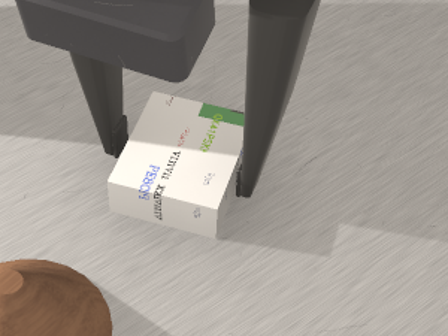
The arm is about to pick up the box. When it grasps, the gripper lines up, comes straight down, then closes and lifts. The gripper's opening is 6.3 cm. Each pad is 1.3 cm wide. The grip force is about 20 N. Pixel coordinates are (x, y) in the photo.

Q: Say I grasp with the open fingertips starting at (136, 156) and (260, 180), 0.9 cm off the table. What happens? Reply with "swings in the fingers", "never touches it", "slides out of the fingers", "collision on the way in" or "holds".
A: collision on the way in
